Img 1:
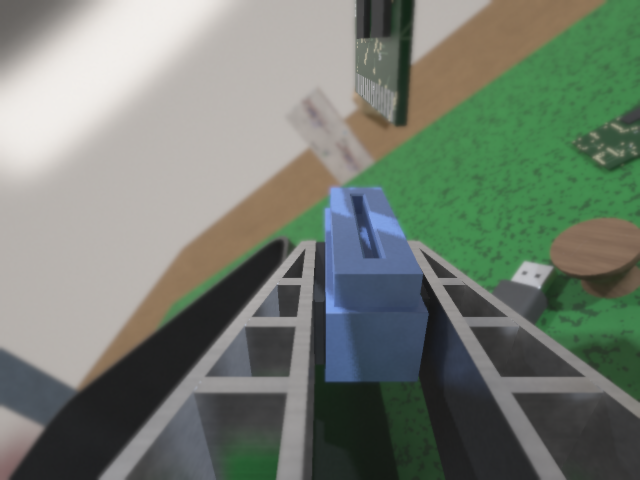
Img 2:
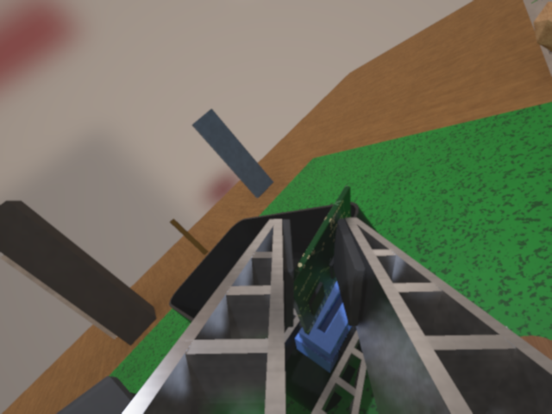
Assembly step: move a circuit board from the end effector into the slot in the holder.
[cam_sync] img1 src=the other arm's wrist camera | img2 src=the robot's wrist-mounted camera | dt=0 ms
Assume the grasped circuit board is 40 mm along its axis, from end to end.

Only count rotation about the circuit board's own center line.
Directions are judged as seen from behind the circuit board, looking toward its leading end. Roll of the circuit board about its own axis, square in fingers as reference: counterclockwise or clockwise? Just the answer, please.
Clockwise
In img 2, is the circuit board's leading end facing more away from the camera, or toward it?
Away
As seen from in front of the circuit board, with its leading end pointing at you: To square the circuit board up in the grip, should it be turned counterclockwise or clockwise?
Clockwise
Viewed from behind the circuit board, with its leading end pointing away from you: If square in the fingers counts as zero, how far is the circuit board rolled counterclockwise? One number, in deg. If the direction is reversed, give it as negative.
-33
